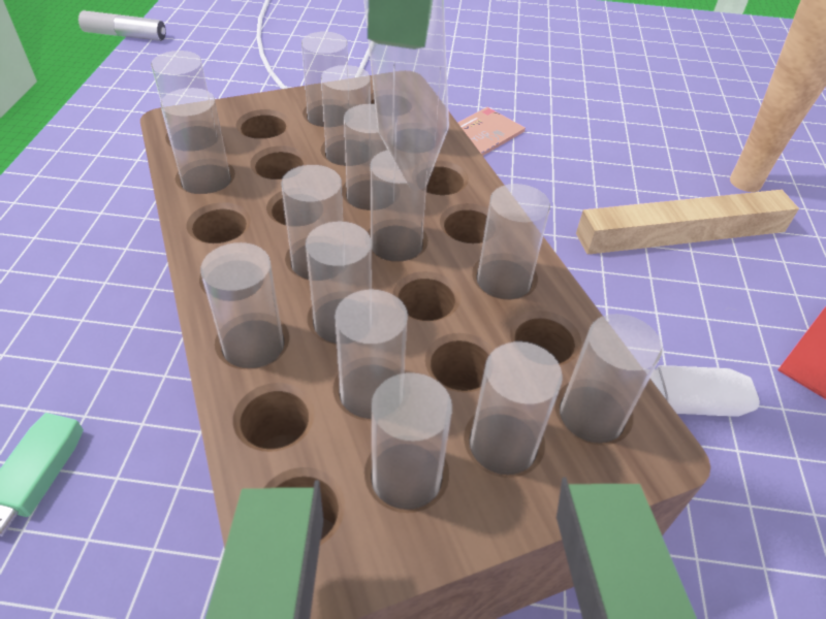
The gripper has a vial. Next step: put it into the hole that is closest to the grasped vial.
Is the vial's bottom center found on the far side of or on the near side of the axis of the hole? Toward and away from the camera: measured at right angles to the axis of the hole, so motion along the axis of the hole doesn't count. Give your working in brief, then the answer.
Bottom at (417,186), hole at (426,295)
Gap along the axis ≈ 39.2 mm
Pushed straight in, it lands at (410,302)
Its miss has a component of 8.1 px to the near side
Scale that way ≈ 2.69 px/mm
Offset = 8.1 / 2.69 = 3.0 mm
=> near side
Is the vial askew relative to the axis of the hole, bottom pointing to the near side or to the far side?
near side
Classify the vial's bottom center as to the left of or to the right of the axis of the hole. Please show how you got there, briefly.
Bottom at (417,186), hole at (426,295)
Gap along the axis ≈ 39.2 mm
Pushed straight in, it lands at (410,302)
Its miss has a component of 15.5 px left
Scale that way ≈ 3.67 px/mm
Offset = 15.5 / 3.67 = 4.2 mm
=> left
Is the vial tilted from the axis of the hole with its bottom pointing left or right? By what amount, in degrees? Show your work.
Bottom at (417,186)
30 mm back along its center line: (407,48)
If it were straight, that would be at (425,60)
The difference has a component of 19.2 px left
At about 5.11 px/mm, that's 19.2 / 5.11 = 3.8 mm
Its rear end leans asin(3.8 / 30) = 7° that way, so its bottom points right
=> right, 7°
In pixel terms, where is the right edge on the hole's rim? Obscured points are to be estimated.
(455,297)
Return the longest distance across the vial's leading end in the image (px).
17 px
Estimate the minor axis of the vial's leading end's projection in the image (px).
7 px
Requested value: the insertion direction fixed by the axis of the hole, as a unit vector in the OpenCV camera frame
[-0.04, 0.67, 0.75]
